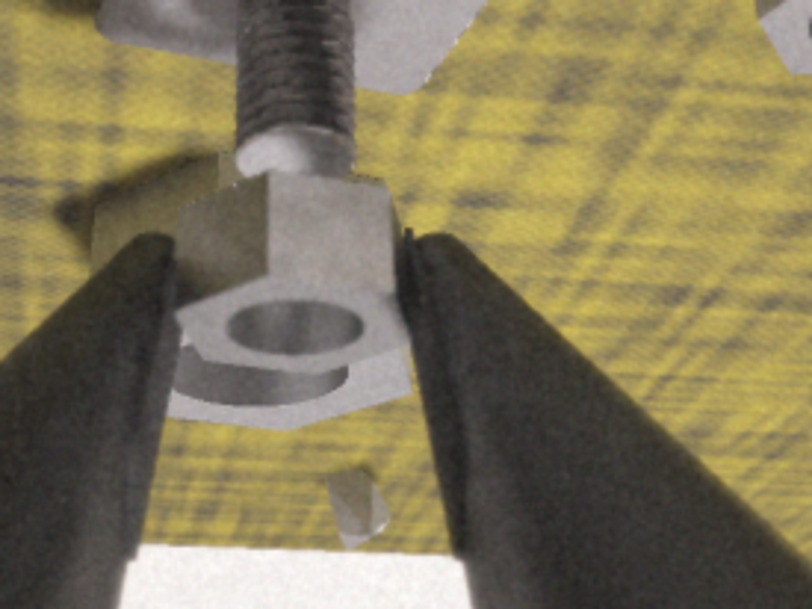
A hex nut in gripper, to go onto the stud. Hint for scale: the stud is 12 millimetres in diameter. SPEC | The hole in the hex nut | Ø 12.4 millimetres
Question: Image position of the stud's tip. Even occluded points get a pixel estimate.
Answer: (295, 163)
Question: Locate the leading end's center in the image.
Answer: (294, 224)
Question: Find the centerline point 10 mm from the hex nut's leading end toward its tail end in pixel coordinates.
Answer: (294, 326)
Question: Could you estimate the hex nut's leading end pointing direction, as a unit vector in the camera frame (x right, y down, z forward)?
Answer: [0.00, -0.82, 0.57]
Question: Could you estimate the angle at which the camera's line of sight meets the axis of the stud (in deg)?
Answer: 61 degrees
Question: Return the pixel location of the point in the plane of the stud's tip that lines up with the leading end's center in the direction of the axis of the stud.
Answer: (294, 163)
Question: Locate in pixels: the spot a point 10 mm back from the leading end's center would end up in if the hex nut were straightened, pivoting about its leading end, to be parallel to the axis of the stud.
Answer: (294, 326)
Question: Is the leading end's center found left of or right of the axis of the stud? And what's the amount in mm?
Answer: left, 0.1 mm
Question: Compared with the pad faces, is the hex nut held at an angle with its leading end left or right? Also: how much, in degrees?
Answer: 0 degrees
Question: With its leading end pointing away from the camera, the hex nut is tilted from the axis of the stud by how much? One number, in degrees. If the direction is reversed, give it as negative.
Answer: 0
